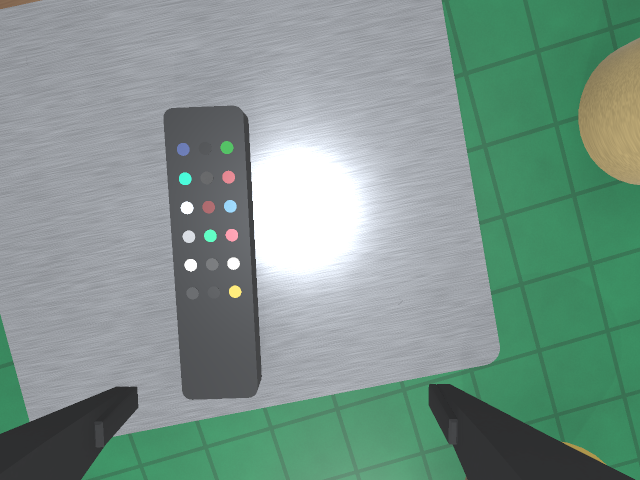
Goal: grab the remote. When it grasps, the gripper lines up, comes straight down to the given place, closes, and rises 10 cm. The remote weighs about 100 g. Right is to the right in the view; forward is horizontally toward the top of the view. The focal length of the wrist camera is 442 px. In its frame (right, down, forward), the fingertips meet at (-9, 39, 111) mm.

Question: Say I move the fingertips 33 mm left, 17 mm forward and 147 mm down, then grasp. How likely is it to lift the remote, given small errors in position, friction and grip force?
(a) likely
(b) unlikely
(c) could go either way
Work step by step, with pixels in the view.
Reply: Open fingertips: (185, 255) and (311, 254)
Their height above the table: 8 mm
Way in: a finger hits the remote at (179, 253).
Answer: b

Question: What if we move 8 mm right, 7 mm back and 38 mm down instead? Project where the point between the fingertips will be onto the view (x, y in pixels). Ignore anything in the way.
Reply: (315, 365)

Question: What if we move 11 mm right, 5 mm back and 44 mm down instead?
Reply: (325, 353)
